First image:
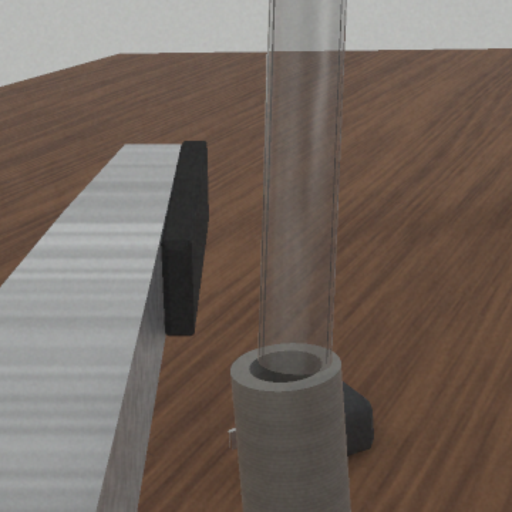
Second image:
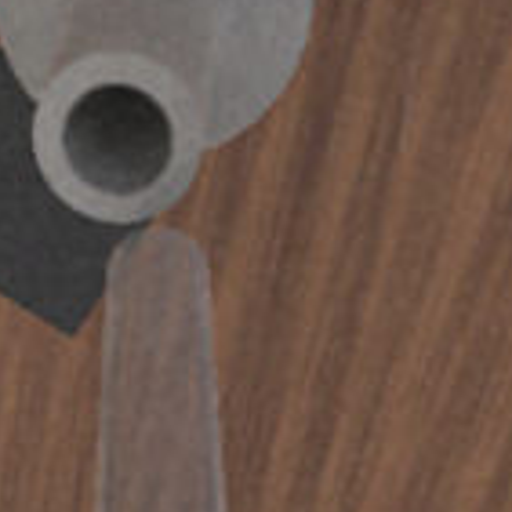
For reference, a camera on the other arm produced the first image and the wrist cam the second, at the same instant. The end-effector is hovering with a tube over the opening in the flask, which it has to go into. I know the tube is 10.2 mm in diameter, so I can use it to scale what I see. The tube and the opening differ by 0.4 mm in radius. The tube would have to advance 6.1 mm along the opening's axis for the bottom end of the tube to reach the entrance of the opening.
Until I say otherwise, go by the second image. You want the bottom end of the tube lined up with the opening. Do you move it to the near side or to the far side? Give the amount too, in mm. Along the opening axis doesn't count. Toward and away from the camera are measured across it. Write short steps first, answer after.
The second image: tip at (157,277), opening at (117,140)
The first image: tip at (294,360), opening at (285,366)
Let g be the gap along the axis, d the offset away from the second image's camera, and s the offset to the right in the second image
s ≈ 6.5 mm
In the second image it looks 11.1 mm out along the axis: 0.41 g + 0.91 d - 0.04 s = 11.1
In the first image it looks 0.7 mm out along the axis: 0.91 g - 0.37 d - 0.19 s = 0.7
Solving: g = 6.1 mm, d = 9.7 mm
Final answer: 9.7 mm to the near side
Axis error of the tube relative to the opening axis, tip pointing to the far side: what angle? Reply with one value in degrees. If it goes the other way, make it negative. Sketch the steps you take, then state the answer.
Tip at (157,277)
30 mm back along its center line: (159,422)
If it were straight, that would be at (128,447)
The difference has a component of 29.3 px to the near side
At about 9.94 px/mm, that's 29.3 / 9.94 = 2.9 mm
Its tail end leans asin(2.9 / 30) = 6° that way, so its tip points to the far side
Final answer: 6
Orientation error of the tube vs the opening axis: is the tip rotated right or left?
Left
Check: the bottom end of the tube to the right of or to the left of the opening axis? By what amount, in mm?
6.5 mm right
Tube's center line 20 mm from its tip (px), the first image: (299,218)
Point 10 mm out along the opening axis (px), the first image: (280,303)
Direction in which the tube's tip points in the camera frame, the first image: [-0.03, 0.99, 0.15]
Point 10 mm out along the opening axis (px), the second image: (106,187)
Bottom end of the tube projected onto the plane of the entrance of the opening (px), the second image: (162,247)
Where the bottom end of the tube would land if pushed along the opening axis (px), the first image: (297,401)
